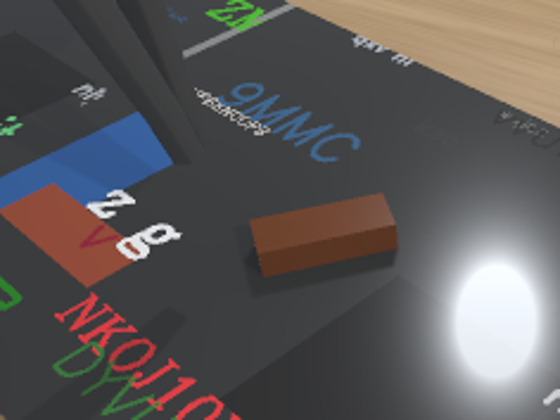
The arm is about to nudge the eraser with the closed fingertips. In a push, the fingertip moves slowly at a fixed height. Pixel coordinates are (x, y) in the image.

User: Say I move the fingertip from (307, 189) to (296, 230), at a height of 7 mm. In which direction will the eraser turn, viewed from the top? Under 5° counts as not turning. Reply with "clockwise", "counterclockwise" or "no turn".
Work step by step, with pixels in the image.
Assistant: In the image, it goes mostly down.
The center of mass is at (324, 234).
The push's line passes left of the center of mass.
Pushing down, left of the center of mass, turns it counterclockwise.
Answer: counterclockwise
